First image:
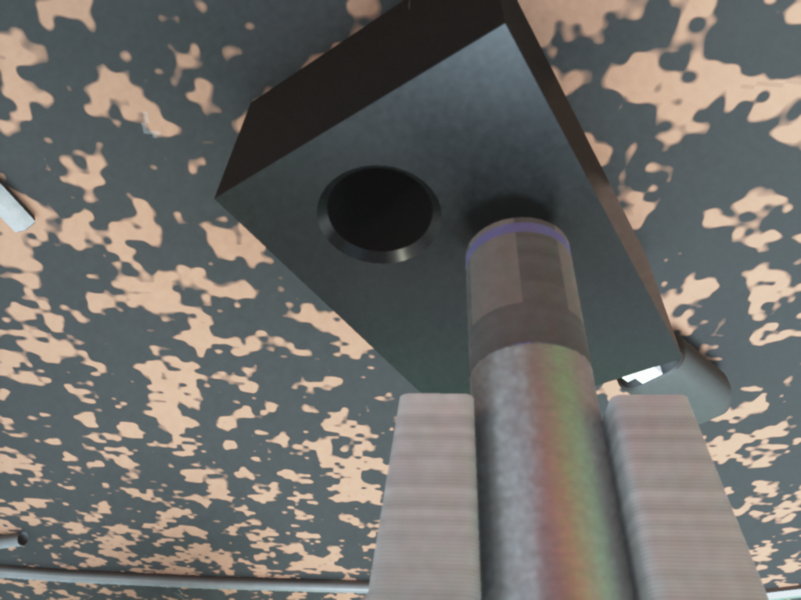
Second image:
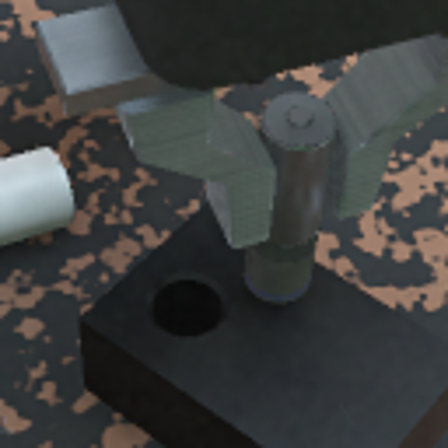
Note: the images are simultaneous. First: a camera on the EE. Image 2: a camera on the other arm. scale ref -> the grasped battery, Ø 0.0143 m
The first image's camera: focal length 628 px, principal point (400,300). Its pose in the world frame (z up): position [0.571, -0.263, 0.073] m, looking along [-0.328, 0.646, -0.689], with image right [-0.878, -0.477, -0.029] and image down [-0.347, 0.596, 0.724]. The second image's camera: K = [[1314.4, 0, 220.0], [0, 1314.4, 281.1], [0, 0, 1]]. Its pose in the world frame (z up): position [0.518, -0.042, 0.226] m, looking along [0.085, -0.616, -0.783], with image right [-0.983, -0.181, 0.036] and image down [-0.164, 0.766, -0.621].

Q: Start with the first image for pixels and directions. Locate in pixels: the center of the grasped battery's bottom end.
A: (516,253)
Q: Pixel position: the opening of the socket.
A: (379,217)
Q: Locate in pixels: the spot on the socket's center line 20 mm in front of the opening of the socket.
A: (370,322)
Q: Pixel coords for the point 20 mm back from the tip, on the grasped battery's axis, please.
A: (529,373)
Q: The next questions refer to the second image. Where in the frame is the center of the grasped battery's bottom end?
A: (277,276)
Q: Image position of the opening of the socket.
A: (187,303)
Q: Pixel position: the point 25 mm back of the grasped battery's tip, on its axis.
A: (287,203)
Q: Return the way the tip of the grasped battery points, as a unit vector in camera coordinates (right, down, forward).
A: [-0.04, 0.57, 0.82]
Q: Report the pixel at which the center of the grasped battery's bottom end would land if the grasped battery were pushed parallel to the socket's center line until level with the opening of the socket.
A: (275,290)
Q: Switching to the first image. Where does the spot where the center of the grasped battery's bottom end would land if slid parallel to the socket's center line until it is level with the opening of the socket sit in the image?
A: (513,230)
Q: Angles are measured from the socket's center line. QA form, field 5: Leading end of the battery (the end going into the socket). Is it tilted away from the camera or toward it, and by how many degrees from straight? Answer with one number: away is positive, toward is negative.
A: -4°
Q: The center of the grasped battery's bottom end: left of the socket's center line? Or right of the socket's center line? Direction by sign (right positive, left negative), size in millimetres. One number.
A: 19
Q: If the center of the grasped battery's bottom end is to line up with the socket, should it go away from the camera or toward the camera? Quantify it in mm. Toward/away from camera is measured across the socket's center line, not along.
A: toward, 3 mm
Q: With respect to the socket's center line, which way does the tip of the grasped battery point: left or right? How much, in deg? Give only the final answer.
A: right, 1 degree
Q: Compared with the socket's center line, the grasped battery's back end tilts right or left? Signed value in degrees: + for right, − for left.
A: -1
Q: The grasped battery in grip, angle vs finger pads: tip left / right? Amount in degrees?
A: 0 degrees
